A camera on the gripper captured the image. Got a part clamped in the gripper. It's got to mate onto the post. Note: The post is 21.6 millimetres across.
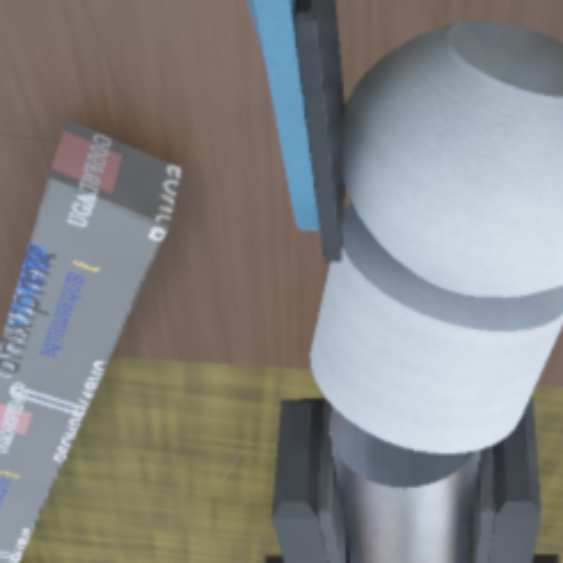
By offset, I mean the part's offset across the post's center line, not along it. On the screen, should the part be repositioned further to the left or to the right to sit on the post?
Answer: It should be repositioned further to the left.
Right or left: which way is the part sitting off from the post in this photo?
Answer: right
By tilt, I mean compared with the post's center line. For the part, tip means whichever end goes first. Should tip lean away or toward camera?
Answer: away
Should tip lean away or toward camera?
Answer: away
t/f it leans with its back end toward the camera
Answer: false
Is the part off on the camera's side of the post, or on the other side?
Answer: the other side
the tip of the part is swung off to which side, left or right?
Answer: left
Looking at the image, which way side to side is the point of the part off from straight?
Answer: Left
